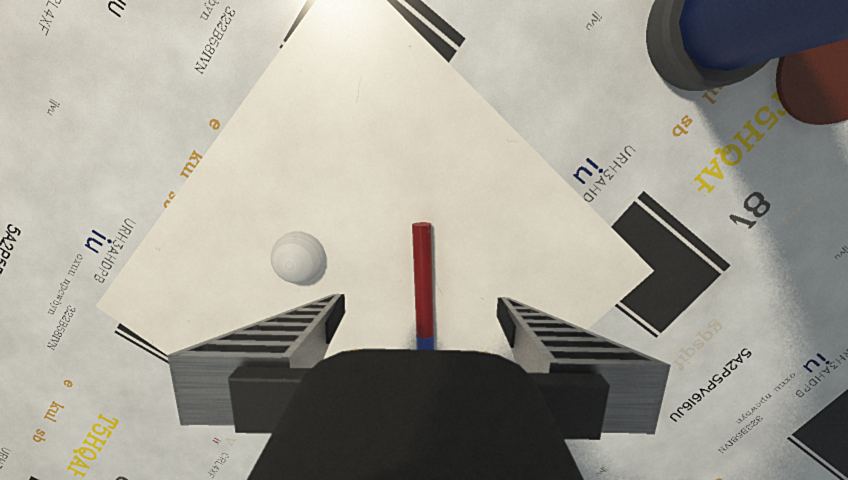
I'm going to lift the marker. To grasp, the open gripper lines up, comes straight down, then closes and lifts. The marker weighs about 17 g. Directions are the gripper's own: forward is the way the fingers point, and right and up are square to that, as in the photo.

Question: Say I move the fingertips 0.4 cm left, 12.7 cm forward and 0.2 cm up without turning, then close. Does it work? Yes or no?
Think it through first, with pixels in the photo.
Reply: Open fingertips: (375, 235) and (460, 237)
Their height above the table: 0.6 cm
Way in: clear.
The fingers overlap it by 1.0 cm from their tips.
Width at the pads: 1.6 cm
Once gripped, the pads press on it about 5° from head-on.
Weight: about 17 g
Center of mass: (424, 303), 5.9 cm horizontally from the middle of where it's gripped
The pads can hold that.
Answer: Yes

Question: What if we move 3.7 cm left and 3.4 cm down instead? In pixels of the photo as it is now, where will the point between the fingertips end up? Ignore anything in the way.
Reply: (343, 366)

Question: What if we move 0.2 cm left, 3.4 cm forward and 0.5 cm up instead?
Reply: (417, 271)

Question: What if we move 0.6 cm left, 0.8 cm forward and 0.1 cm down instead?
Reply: (409, 299)

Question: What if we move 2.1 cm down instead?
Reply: (420, 345)

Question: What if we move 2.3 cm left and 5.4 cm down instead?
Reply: (372, 401)

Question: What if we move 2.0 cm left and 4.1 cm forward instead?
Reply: (387, 273)

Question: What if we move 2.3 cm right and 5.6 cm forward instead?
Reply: (457, 266)

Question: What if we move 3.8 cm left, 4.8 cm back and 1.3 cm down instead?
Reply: (306, 398)
